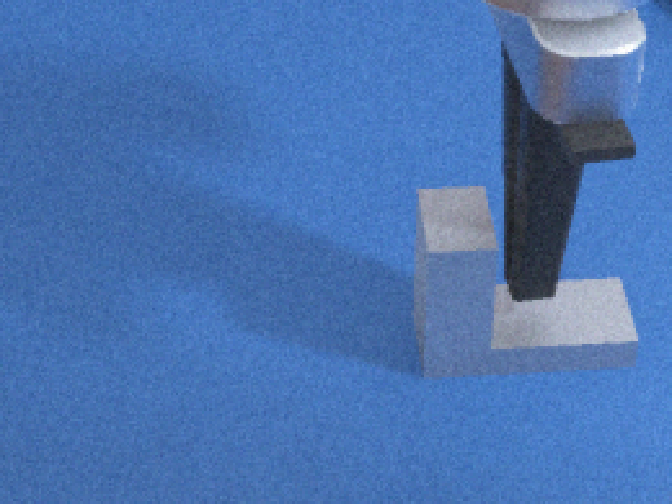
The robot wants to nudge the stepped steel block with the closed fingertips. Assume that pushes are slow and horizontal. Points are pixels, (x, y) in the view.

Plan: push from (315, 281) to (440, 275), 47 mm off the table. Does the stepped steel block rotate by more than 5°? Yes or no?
Yes
